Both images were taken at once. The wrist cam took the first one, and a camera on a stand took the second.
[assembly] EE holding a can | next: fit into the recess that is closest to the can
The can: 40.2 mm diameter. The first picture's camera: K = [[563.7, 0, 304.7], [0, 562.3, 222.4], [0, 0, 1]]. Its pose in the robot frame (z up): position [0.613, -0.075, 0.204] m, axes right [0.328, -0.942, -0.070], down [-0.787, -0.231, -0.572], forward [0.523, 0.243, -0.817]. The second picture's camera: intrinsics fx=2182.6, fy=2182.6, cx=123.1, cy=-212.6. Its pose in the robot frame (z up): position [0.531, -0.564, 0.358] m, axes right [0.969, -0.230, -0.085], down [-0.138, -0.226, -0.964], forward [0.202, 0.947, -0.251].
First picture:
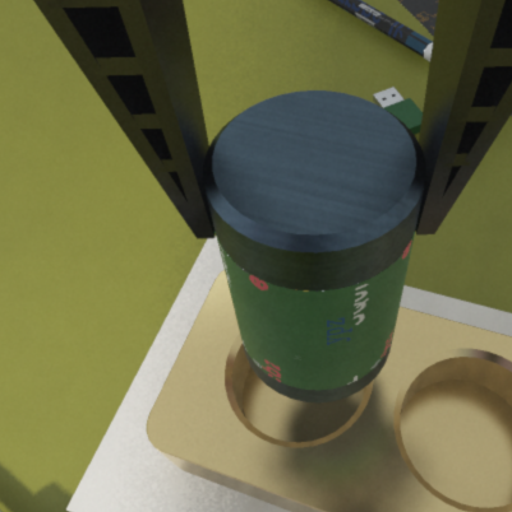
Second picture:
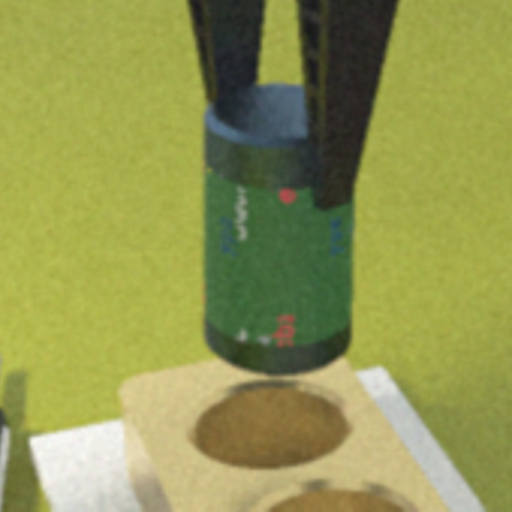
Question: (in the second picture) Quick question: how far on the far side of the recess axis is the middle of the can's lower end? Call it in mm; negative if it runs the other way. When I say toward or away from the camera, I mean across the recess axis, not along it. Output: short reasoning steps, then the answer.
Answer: The second picture: lower end at (277, 342), recess at (269, 422)
The first picture: lower end at (317, 333), recess at (298, 369)
Let g be the gap along the axis, d the offset away from the second picture's camera, and s the offset to the right in the second picture
s ≈ 3.7 mm
In the second picture it looks 20.7 mm out along the axis: 0.86 g + 0.51 d = 20.7
In the first picture it looks 7.0 mm across the axis (right is positive): -0.69 d + 0.73 s = 7.0
Solving: g = 27.8 mm, d = -6.2 mm
=> -6.2
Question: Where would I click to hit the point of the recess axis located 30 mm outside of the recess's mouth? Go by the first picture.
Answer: (290, 329)
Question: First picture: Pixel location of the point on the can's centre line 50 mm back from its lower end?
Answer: (314, 217)
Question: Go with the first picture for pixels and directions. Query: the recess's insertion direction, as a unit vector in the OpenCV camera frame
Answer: [0.07, 0.57, 0.82]
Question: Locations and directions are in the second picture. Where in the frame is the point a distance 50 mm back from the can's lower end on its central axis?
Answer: (279, 172)
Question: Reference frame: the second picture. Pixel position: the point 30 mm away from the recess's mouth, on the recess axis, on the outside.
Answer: (262, 324)
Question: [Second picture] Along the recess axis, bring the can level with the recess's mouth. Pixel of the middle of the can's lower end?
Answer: (284, 433)
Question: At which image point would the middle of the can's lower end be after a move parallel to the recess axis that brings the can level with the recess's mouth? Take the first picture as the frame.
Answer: (321, 370)
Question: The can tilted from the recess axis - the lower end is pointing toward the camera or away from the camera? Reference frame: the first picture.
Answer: toward
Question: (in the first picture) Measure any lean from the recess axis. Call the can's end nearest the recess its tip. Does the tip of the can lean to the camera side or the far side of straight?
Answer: It leans to the camera side, by 3°.
